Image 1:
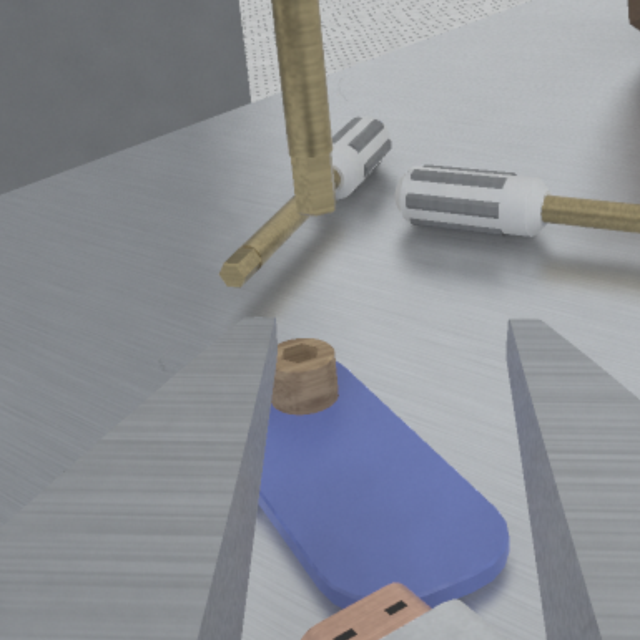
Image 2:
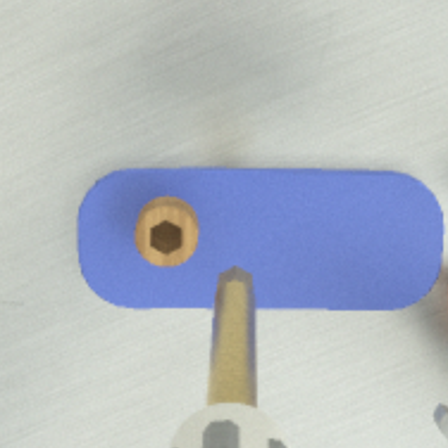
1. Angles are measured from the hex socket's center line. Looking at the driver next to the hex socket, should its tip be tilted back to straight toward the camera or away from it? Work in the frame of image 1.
Its tip should be tilted back away from the camera.
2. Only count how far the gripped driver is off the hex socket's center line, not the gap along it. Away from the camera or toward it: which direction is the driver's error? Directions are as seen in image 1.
Toward the camera.
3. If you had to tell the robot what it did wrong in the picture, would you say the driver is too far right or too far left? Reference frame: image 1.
I'd say it's too far right.
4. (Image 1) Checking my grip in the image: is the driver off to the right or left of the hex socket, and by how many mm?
Right, 6 mm
